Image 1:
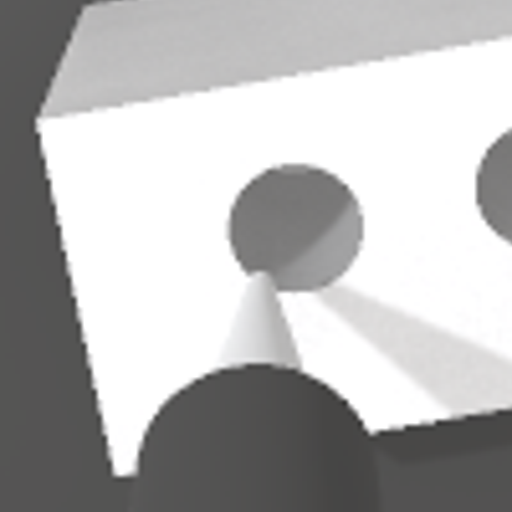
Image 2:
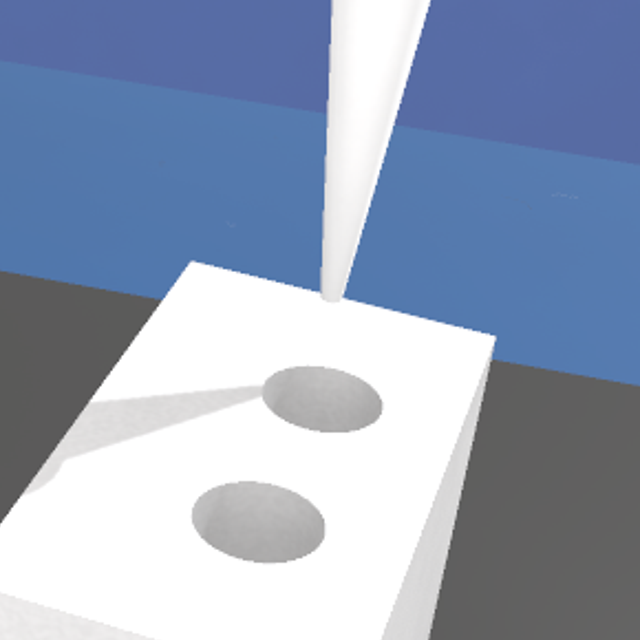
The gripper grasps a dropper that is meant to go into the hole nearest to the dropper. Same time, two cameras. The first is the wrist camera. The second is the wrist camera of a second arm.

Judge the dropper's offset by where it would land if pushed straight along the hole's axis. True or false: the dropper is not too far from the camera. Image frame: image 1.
False
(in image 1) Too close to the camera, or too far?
Too far.
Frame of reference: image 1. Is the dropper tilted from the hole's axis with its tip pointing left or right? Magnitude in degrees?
0°
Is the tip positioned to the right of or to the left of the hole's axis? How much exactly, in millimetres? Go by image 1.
3 mm left
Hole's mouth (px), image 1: (295, 228)
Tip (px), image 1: (261, 283)
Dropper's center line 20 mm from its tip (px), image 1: (259, 360)
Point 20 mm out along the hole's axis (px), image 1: (297, 297)
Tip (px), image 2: (331, 297)
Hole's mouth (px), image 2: (322, 398)
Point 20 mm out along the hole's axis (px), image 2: (350, 230)
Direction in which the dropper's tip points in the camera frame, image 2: [-0.09, 0.84, 0.53]
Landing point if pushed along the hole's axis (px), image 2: (317, 378)
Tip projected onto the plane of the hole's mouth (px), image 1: (261, 249)
